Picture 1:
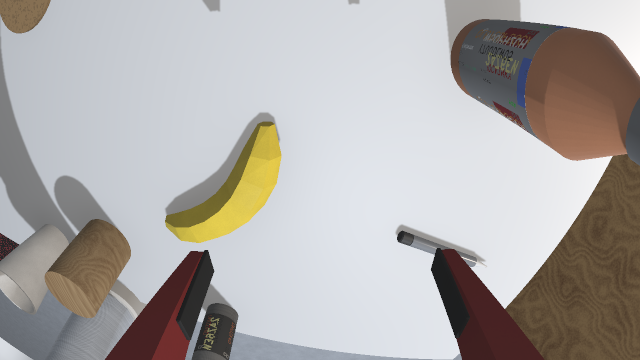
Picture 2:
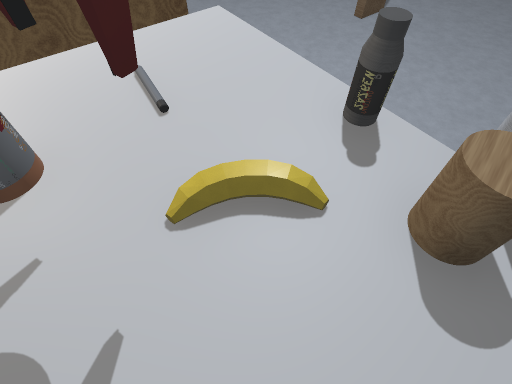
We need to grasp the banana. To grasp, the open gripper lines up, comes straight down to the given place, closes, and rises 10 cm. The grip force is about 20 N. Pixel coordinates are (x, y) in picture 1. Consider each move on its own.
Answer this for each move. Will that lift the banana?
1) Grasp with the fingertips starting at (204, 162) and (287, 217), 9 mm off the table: Yes.
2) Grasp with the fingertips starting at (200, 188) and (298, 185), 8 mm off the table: Yes.
